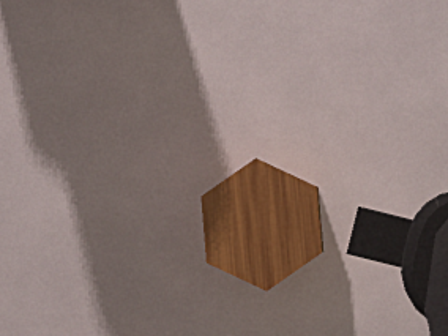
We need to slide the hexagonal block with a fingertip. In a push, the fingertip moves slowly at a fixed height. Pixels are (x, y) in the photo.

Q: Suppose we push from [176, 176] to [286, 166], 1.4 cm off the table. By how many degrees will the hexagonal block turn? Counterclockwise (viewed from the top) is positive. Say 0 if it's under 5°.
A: -25
